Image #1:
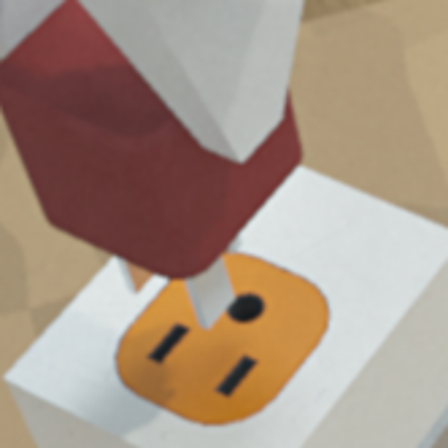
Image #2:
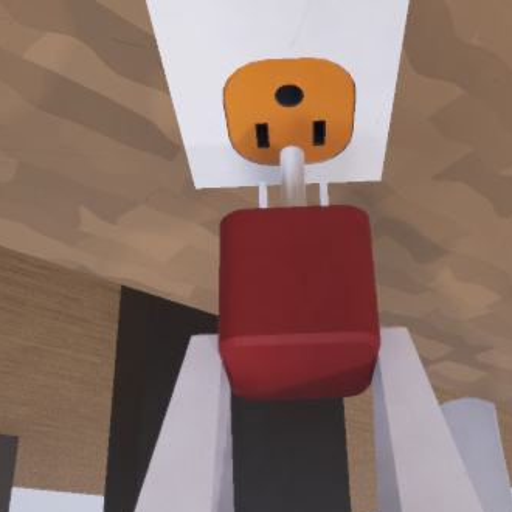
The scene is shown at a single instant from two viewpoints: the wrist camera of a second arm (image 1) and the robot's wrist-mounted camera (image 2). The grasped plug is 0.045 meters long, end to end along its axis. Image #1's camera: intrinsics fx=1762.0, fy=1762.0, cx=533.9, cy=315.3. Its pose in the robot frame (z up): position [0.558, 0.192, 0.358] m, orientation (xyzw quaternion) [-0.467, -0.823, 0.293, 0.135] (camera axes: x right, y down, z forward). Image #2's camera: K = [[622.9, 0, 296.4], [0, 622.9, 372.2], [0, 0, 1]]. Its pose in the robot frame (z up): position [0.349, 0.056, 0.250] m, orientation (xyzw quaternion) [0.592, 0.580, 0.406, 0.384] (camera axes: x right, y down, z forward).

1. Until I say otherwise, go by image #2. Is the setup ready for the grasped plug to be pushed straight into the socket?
Yes. It's lined up and straight, so guide it straight in.

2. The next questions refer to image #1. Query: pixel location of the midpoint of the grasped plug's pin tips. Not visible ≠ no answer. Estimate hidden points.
[203, 272]

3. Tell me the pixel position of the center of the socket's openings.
[222, 335]

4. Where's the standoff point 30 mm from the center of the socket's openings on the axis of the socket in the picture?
[181, 203]

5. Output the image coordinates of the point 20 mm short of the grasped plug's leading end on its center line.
[173, 178]

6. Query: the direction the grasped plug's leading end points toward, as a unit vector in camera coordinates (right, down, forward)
[0.05, 0.61, 0.79]

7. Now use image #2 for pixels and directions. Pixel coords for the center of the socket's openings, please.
[290, 117]

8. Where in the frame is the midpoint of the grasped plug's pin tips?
[292, 172]

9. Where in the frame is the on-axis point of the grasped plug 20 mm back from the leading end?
[295, 255]

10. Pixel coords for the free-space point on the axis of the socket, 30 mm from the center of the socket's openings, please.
[294, 234]

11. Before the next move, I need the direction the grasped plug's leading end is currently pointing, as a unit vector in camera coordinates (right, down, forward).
[-0.03, -0.93, 0.37]

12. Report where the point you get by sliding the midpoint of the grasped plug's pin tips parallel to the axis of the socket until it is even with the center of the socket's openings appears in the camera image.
[290, 116]

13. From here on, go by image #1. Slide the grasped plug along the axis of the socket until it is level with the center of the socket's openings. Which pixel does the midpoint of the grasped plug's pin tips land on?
[223, 334]

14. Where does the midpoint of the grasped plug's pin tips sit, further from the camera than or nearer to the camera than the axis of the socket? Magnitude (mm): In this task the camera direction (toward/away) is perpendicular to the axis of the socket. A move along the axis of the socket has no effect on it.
0 mm
